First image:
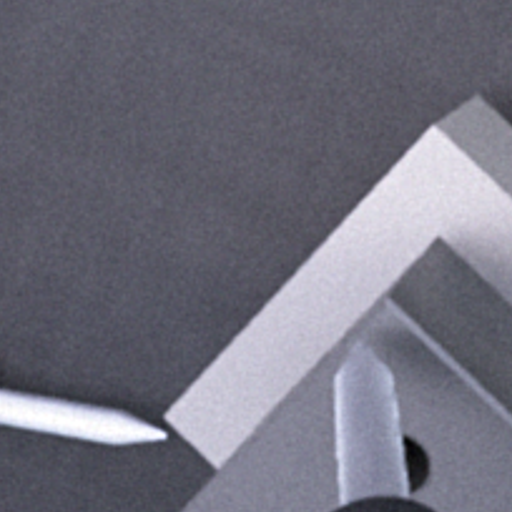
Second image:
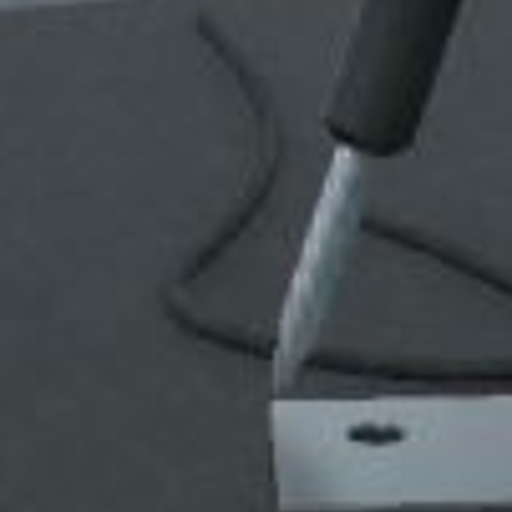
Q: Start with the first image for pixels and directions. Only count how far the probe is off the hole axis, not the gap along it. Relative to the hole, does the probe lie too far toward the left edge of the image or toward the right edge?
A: It lies too far toward the left edge.
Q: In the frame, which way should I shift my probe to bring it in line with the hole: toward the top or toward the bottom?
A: bottom
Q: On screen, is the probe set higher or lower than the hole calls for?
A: higher
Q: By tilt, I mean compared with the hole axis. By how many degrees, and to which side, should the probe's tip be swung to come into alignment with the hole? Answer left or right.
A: 16 degrees, right
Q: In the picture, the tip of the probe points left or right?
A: left
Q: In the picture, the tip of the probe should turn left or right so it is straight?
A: right
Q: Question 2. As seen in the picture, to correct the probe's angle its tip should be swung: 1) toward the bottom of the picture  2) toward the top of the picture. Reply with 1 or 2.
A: 1
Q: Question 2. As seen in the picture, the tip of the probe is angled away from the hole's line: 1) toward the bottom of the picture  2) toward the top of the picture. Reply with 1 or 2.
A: 2
